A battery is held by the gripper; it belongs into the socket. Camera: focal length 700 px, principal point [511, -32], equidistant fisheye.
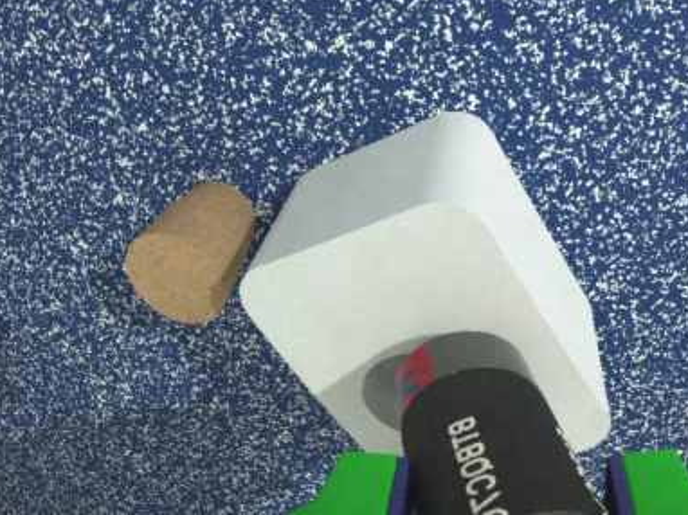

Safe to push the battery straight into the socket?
No. Swing the battery's tail end 11.9 deg left and 11.7 deg away from the camera, pivoting on its leading end. Move the battery 6.9 mm left and 11.2 mm away from the camera. Then slide it straight in.
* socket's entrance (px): [425, 398]
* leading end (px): [462, 386]
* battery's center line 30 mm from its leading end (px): [497, 487]
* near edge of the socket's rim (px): [429, 353]
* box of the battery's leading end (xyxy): [393, 330, 529, 437]
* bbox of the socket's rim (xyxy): [361, 352, 490, 438]
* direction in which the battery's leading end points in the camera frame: [-0.24, -0.01, 0.97]
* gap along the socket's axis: 6.4 mm
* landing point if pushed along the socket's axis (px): [463, 364]
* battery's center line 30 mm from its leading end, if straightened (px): [453, 511]
